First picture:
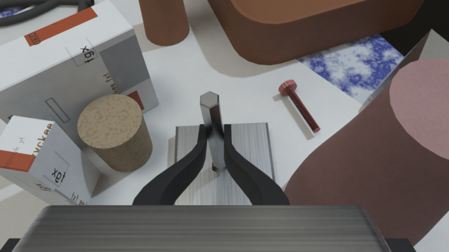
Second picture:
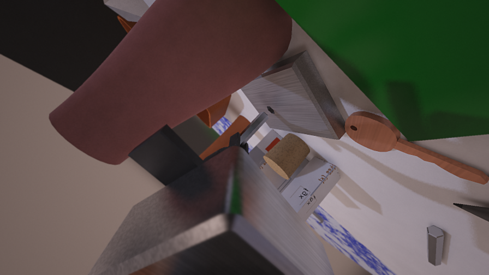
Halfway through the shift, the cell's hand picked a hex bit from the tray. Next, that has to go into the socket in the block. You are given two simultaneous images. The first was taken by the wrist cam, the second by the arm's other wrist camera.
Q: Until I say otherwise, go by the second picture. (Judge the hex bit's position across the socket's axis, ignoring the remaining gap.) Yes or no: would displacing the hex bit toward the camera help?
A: No

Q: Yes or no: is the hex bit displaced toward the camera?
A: Yes

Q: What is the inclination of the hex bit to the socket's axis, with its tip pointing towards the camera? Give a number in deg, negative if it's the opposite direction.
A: 1.1

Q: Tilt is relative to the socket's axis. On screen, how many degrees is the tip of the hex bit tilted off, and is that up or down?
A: 2.3°, up

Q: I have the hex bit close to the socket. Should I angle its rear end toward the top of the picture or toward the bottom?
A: Top
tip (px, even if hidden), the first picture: [220, 162]
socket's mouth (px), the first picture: [219, 166]
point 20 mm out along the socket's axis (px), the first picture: [217, 150]
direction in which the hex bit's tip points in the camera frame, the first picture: [0.06, 0.51, 0.86]
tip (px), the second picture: [265, 114]
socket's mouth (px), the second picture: [270, 110]
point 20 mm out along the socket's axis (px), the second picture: [253, 126]
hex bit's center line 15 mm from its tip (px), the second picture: [252, 127]
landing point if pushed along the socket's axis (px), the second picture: [270, 109]
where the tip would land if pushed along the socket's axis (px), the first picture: [220, 167]

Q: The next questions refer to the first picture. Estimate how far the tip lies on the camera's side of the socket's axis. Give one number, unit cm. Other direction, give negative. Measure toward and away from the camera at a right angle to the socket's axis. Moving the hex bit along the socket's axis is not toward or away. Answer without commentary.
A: 0.1

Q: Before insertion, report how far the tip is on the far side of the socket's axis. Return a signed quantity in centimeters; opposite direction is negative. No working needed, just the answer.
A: -0.1

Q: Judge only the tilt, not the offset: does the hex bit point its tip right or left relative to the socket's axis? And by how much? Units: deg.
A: 2.6 deg right
